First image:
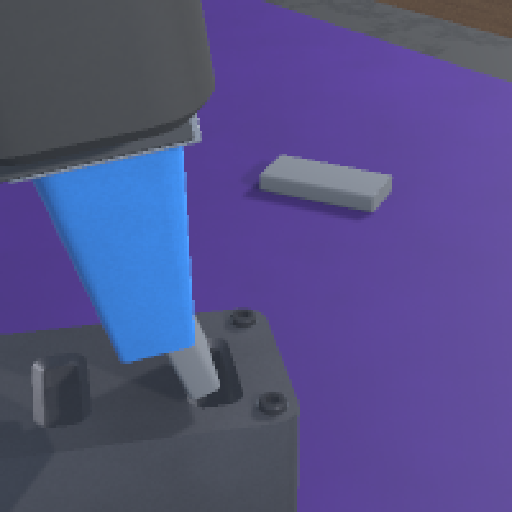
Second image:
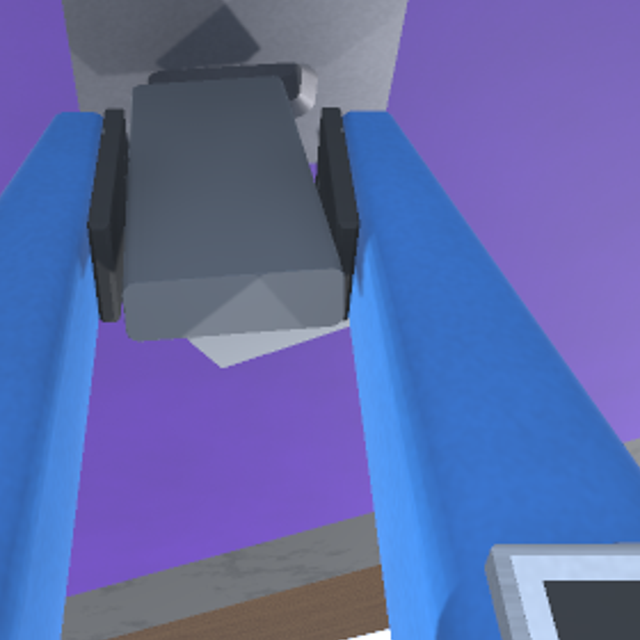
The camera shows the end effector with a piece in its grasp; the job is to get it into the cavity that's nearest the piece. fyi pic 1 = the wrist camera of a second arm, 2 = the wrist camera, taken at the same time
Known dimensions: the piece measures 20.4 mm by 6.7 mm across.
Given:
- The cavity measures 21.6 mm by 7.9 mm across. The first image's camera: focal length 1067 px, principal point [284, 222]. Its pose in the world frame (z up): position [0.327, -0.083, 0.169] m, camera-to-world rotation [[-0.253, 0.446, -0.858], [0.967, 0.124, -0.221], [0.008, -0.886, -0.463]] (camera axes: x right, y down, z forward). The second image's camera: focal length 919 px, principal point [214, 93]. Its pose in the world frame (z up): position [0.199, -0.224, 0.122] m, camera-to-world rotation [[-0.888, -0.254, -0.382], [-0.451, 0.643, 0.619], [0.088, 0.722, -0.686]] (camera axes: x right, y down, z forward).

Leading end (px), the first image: [198, 366]
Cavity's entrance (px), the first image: [208, 370]
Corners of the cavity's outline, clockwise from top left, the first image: [183, 345], [219, 340], [235, 398], [197, 403]
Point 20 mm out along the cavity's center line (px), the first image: [206, 291]
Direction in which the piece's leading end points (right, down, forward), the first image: [0.35, 0.78, 0.52]
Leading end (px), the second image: [208, 102]
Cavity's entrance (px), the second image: [226, 96]
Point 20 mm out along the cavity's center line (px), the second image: [242, 212]
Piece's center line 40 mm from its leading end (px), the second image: [232, 283]
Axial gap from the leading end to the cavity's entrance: 3.5 mm
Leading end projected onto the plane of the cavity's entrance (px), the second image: [205, 84]
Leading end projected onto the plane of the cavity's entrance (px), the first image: [198, 380]
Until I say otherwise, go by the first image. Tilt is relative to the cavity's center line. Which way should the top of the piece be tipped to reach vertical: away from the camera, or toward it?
away
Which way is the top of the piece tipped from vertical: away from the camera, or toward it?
toward
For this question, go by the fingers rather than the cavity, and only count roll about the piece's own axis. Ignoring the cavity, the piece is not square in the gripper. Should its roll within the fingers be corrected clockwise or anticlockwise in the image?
Clockwise
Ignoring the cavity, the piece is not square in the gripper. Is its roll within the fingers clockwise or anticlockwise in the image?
Anticlockwise
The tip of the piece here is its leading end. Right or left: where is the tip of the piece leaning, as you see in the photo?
right
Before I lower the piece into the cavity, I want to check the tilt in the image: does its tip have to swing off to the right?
No
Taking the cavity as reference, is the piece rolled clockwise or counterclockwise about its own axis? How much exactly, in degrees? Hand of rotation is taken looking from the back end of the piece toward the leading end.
Counterclockwise, 1 deg
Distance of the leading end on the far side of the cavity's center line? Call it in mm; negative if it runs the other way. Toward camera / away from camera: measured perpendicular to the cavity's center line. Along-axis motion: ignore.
-3.2
